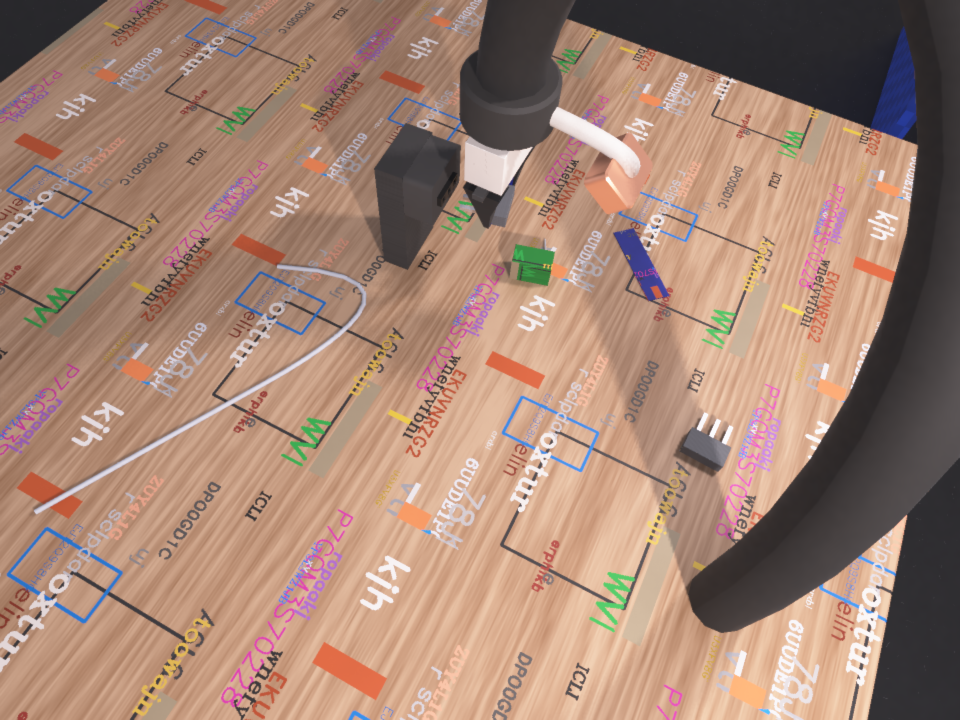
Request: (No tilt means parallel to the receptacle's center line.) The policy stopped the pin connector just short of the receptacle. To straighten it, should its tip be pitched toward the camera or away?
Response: Its tip should be pitched away from the camera.

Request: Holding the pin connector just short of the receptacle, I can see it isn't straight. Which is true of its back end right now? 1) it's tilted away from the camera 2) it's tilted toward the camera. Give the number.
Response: 1

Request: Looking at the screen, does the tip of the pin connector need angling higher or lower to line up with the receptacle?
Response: Higher
